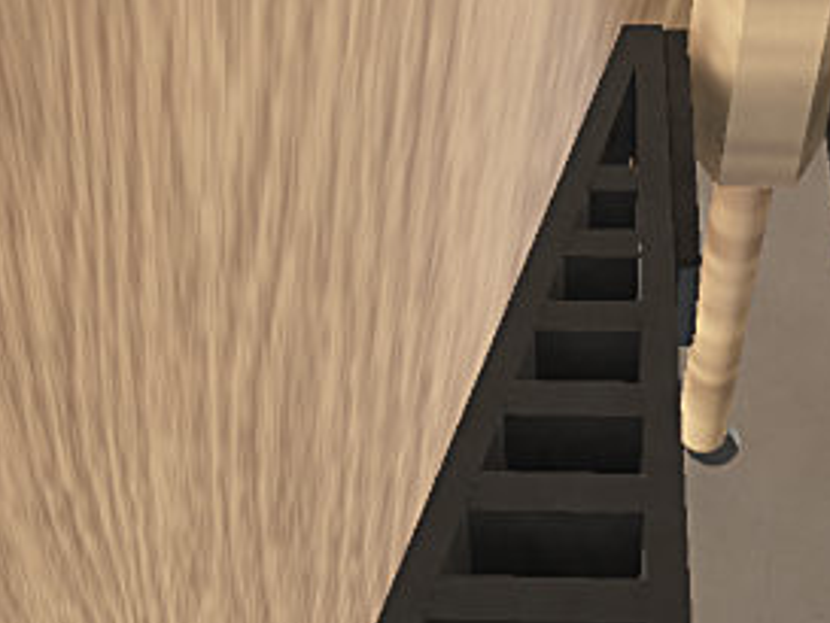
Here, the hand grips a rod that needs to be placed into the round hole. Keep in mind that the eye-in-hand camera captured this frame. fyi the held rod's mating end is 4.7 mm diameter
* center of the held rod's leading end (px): (701, 431)
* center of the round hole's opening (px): (711, 440)
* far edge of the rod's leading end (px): (703, 409)
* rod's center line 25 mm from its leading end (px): (727, 280)
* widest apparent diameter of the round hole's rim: 56 px
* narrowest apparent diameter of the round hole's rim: 50 px
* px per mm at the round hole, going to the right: 9.9
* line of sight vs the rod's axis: 29.8°
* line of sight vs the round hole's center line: 31.0°
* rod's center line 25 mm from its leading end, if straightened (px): (711, 272)
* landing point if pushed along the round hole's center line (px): (700, 460)
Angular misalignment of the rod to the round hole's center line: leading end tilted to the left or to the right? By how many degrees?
3.2° left
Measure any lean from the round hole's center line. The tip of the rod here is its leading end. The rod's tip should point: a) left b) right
b
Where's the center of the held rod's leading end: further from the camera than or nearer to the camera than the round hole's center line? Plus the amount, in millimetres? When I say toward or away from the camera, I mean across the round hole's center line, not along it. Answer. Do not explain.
2.3 mm nearer
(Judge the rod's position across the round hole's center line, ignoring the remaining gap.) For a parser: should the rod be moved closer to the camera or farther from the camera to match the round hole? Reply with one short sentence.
It should be moved farther from the camera.
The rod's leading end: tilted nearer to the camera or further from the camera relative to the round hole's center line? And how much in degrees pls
1.6° further
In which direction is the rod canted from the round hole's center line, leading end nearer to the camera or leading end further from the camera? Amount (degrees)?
1.6° further
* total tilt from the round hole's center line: 3.6°
